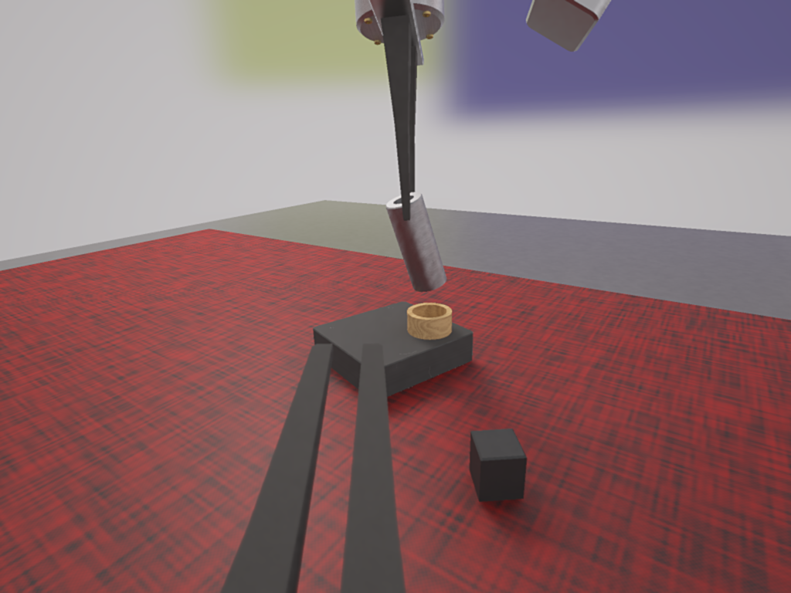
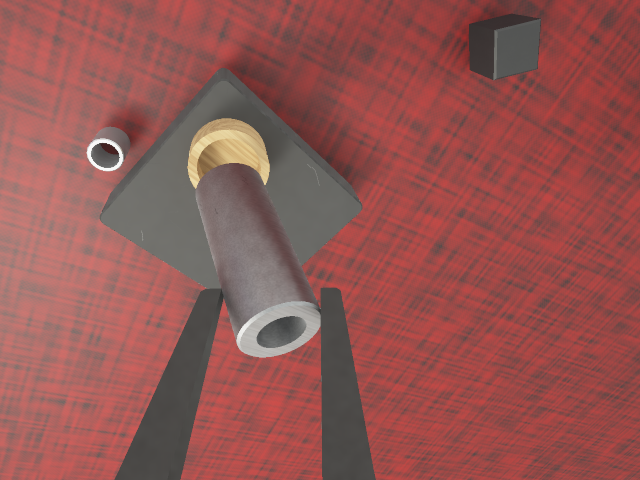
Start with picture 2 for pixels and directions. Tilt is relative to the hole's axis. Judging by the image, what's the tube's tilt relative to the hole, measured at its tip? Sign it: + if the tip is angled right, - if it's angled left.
-11°
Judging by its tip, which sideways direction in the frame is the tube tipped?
Left
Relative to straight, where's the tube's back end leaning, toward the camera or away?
It's leaning away from the camera.
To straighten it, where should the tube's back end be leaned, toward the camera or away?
It should be leaned toward the camera.
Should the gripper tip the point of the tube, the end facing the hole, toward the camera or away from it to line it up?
Away from it
